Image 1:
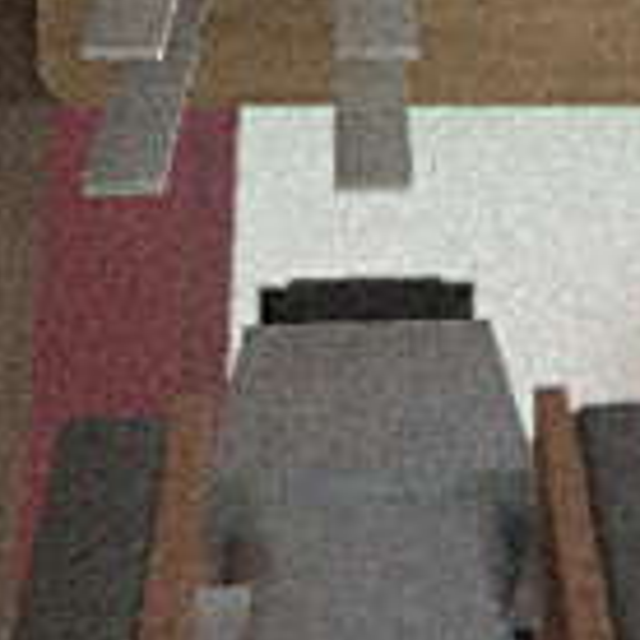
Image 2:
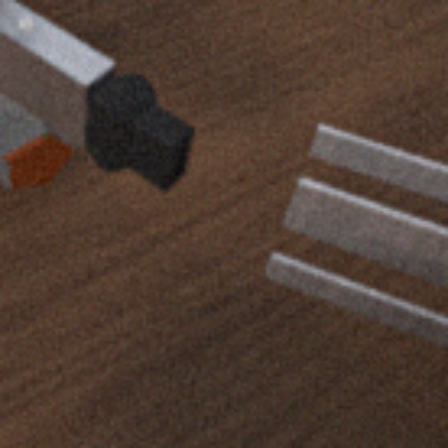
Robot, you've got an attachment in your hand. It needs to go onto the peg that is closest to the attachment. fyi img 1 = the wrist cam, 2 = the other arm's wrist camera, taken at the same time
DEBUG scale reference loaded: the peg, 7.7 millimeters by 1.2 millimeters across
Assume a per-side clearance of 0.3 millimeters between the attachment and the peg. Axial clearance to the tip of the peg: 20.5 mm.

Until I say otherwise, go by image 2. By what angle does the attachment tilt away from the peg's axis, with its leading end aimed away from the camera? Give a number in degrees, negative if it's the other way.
-10
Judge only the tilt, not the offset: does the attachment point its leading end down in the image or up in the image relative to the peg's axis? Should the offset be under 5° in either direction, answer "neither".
down
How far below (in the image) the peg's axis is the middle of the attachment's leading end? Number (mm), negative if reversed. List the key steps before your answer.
Leading end at [180, 161], peg at [294, 192]
Gap along the axis ≈ 20.5 mm
Pushed straight on, it lands at [290, 201]
Its miss has a component of 10.2 px down in the image
Scale that way ≈ 5.76 px/mm
Offset = 10.2 / 5.76 = 1.8 mm
Answer: +1.8
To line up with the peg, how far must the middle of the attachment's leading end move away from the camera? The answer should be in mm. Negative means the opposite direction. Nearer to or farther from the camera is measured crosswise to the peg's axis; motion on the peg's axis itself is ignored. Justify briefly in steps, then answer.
Image 2: leading end at [180, 161], peg at [294, 192]
Image 1: leading end at [365, 316], peg at [373, 188]
Let g be the gap along the axis, d the offset away from image 2's camera, and s the offset downward in image 2
s ≈ 1.8 mm
In image 2 it looks 20.5 mm out along the axis: 1.0 g = 20.5
In image 1 it looks -0.9 mm across the axis (right is positive): -0.76 d - 0.66 s = -0.9
Solving: g = 20.5 mm, d = -0.4 mm
Answer: +0.4
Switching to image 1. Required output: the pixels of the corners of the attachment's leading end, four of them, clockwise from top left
[286, 277], [443, 273], [444, 355], [287, 360]
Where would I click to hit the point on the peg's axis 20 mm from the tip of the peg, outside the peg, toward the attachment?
[376, 296]
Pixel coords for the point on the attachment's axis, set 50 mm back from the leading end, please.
[372, 528]
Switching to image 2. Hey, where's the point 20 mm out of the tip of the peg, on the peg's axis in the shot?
[186, 153]
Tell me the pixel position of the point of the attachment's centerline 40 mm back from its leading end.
[21, 57]
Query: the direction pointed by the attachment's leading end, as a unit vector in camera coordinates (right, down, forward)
[0.76, 0.52, -0.39]
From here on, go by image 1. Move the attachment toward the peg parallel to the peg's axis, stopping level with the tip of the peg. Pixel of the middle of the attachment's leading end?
[364, 204]
